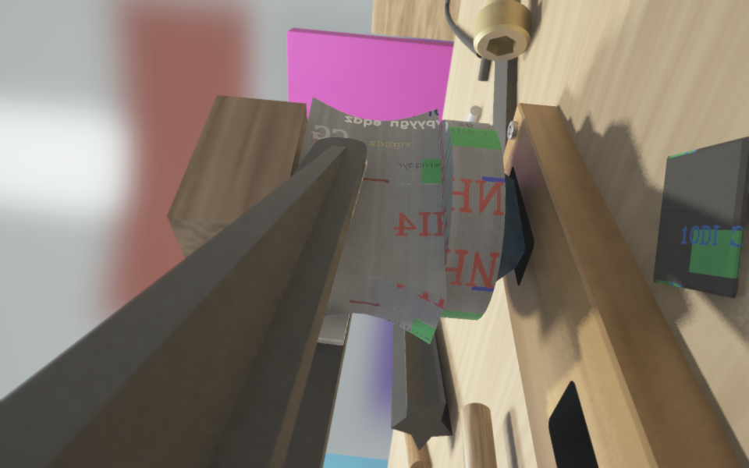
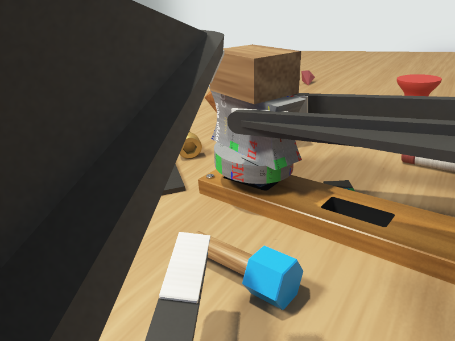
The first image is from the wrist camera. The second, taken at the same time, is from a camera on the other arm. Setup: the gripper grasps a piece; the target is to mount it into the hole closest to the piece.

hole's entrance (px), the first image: [515, 221]
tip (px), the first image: [514, 223]
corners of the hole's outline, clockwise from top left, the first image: [512, 163], [535, 243], [518, 289], [500, 206]
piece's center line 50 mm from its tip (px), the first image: [308, 204]
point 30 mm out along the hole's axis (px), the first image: [393, 209]
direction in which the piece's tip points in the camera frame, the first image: [1.00, 0.09, 0.02]
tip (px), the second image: [253, 178]
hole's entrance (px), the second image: [250, 179]
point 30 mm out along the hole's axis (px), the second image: [247, 132]
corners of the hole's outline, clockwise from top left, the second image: [222, 177], [236, 169], [279, 181], [266, 191]
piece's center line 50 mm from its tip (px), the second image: [253, 96]
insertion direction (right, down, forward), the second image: [0.07, 0.91, 0.42]
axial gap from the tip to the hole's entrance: 0.7 mm
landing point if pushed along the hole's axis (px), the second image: [253, 179]
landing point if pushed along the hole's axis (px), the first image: [517, 223]

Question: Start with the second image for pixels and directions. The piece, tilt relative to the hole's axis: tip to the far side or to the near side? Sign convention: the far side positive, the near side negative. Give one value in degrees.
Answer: 1

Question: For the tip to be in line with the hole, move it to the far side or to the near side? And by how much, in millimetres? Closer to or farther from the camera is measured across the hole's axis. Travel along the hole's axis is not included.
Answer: far side, 0.4 mm

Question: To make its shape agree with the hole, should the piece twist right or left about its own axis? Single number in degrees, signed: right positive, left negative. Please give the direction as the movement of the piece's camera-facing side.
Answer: 14

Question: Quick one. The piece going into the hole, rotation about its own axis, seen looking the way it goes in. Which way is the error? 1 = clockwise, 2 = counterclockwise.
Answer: 1

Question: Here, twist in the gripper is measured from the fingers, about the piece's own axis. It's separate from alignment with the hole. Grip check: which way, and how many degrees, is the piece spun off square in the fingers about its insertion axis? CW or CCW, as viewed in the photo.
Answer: CW 25°

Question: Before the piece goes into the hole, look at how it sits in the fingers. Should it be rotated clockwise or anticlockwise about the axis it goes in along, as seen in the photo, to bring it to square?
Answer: It should be rotated anticlockwise.

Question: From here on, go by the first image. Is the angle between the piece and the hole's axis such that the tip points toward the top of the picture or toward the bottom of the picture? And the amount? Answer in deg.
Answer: up, 1 degree

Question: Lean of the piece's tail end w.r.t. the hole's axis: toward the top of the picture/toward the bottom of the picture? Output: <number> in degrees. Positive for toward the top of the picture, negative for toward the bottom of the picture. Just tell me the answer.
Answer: -1

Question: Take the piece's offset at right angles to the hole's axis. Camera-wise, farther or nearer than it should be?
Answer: Nearer

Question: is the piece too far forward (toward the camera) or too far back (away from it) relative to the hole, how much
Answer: too far forward, 1.8 mm
